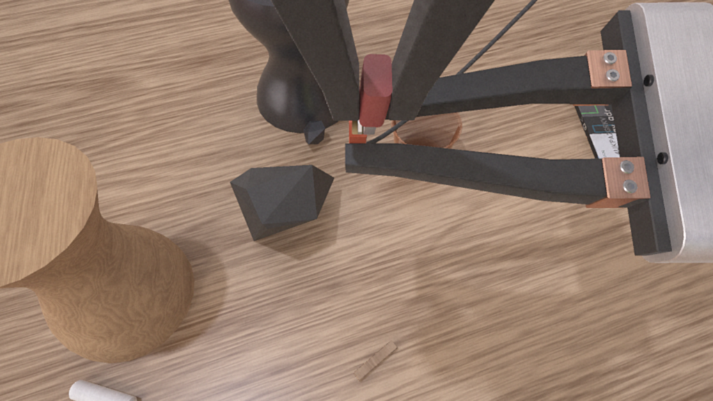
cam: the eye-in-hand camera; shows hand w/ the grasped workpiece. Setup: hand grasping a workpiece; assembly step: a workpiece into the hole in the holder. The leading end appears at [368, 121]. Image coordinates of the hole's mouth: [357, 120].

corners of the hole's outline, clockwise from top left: [351, 106], [363, 106], [363, 134], [351, 134]
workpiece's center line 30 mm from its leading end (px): [375, 85]
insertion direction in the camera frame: [-0.02, 0.24, 0.97]
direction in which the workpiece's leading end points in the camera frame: [-0.06, 0.23, 0.97]
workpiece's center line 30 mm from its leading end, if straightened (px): [372, 85]
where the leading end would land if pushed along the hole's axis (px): [368, 121]
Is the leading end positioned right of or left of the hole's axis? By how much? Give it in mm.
right, 4 mm
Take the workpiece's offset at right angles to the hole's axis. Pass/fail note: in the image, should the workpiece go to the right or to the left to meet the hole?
To the left
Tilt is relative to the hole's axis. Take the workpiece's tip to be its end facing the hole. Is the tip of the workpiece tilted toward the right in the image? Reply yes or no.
no
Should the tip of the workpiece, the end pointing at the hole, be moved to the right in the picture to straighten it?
Yes
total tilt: 2°
